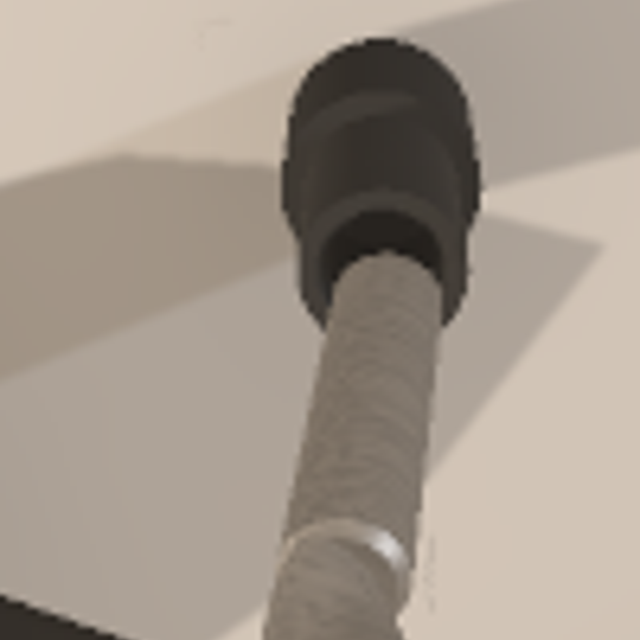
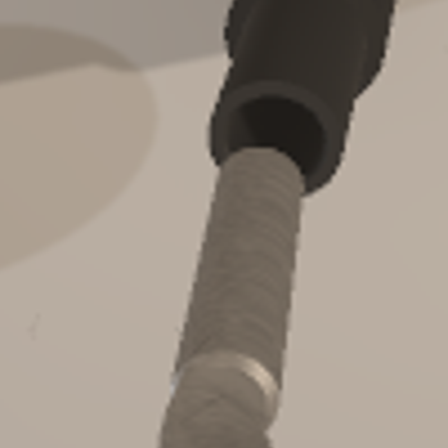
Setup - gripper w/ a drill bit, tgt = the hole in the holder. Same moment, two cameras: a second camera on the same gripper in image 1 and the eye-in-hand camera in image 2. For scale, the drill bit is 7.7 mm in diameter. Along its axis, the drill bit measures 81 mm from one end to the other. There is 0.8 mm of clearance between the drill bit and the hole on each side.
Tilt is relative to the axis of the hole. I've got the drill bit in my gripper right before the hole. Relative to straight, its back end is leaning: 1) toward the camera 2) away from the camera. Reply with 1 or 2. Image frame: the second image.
1
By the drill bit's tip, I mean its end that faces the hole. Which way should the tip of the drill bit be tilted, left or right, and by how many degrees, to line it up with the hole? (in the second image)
Right, 3 degrees
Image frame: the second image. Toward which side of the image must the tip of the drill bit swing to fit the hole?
Right
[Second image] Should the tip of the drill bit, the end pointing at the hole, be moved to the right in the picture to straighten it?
Yes
